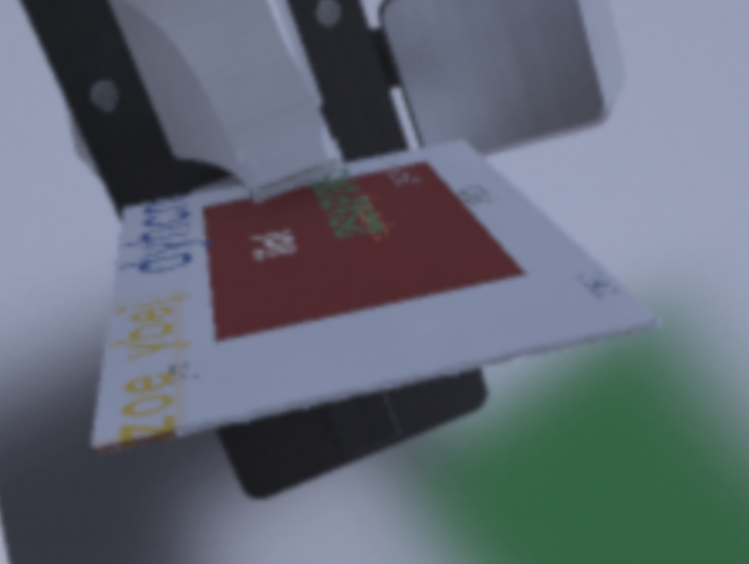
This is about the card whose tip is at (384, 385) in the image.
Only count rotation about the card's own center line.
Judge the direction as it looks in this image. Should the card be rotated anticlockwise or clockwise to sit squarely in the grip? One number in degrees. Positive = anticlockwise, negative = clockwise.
9
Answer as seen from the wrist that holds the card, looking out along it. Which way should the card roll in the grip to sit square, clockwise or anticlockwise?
Clockwise
